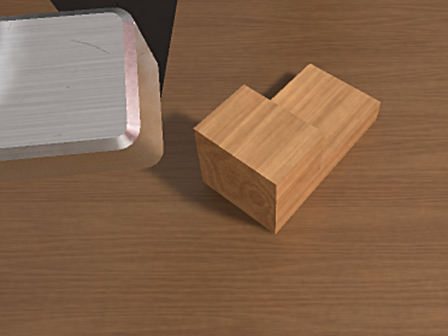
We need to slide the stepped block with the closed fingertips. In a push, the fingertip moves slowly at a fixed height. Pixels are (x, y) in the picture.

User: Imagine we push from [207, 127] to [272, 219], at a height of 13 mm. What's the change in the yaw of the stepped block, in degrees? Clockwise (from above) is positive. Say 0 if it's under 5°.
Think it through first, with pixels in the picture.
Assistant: In the picture, it goes mostly down.
The center of mass is at [280, 144]. Projected to the push's height, it's at [280, 149].
The push's line passes left of the center of mass.
Pushing down, left of the center of mass, turns it counterclockwise.
Answer: -49
